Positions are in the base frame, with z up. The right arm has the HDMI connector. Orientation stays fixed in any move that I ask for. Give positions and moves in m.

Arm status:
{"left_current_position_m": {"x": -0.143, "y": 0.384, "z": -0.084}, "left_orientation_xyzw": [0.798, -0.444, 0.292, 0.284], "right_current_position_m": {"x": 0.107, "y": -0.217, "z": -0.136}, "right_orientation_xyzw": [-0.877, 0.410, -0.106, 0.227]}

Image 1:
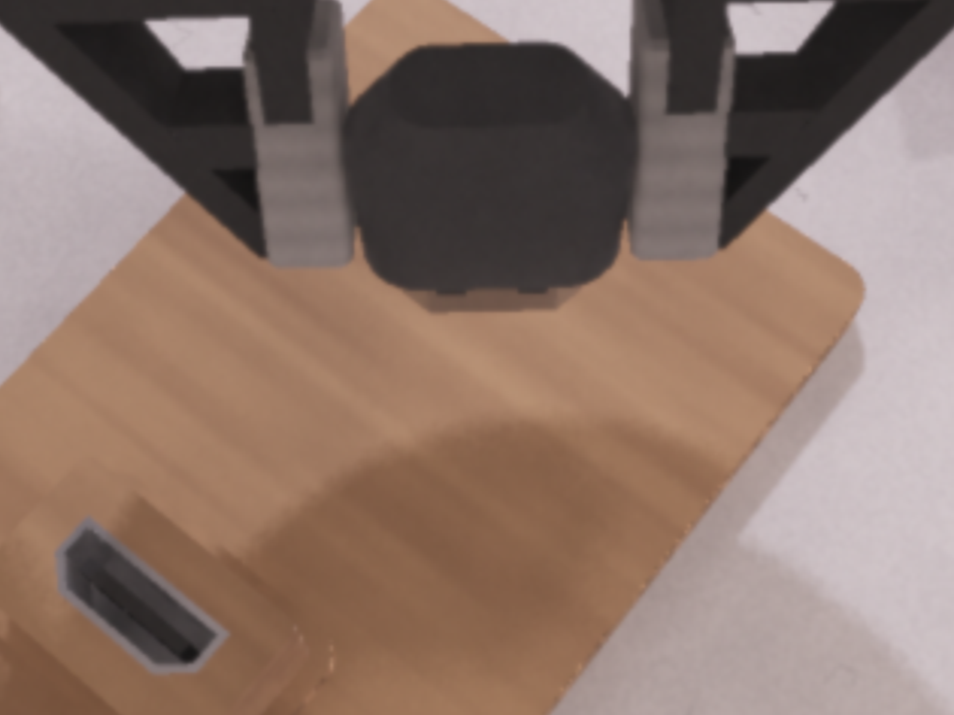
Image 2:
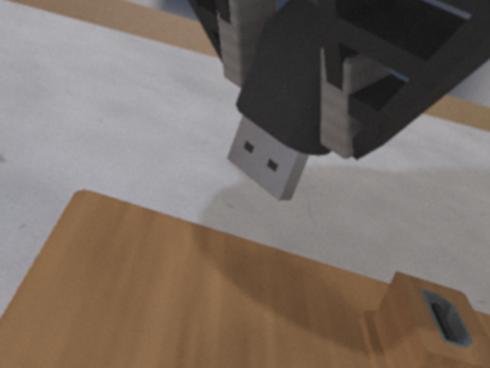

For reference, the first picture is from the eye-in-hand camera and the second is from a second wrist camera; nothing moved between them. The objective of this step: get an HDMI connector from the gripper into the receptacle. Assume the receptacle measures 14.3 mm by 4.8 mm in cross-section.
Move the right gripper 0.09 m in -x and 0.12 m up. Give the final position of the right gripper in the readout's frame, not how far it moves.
{"x": 0.017, "y": -0.217, "z": -0.016}
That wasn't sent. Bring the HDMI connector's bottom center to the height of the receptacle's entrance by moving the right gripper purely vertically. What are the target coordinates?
{"x": 0.107, "y": -0.217, "z": -0.146}
